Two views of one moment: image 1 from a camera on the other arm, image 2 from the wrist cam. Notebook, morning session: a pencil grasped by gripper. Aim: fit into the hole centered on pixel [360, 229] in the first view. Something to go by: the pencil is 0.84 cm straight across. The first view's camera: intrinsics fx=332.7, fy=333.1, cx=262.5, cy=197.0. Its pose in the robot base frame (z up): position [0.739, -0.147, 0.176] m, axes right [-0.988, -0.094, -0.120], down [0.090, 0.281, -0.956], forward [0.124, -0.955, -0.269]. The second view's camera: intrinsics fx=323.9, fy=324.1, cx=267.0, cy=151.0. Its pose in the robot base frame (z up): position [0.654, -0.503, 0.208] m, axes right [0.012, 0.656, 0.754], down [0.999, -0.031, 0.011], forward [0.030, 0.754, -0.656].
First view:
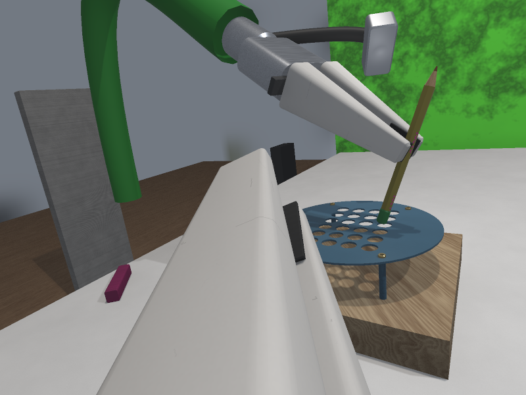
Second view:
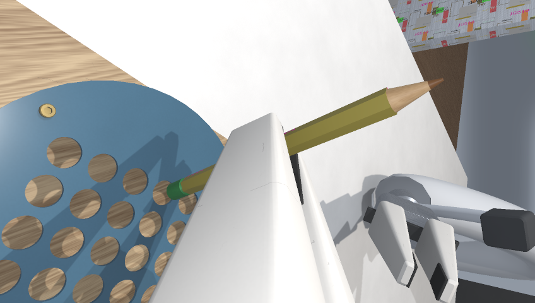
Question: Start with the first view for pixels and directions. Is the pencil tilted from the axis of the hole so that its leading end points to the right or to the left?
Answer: Left

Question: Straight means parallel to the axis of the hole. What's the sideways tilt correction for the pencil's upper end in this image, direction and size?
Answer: Left, 19°

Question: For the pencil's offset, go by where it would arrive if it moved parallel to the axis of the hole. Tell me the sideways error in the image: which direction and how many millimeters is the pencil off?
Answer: Right, 16.8 mm

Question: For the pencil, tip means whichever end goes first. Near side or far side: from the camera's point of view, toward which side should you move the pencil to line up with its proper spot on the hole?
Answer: Far side

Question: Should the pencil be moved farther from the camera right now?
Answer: Yes
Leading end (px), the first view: [381, 222]
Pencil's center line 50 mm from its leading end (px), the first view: [401, 165]
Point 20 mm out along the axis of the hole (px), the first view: [359, 207]
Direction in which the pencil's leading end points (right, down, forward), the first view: [-0.20, 0.92, 0.34]
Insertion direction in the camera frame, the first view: [0.12, 0.96, 0.27]
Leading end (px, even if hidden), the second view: [172, 192]
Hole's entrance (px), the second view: [151, 224]
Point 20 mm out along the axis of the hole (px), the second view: [174, 231]
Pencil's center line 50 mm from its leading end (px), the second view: [245, 161]
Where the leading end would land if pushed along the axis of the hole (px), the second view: [164, 190]
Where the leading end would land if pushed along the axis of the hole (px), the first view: [381, 231]

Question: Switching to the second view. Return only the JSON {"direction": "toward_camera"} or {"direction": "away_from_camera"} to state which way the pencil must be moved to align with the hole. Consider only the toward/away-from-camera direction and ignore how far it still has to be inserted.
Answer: {"direction": "toward_camera"}

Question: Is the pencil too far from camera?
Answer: Yes
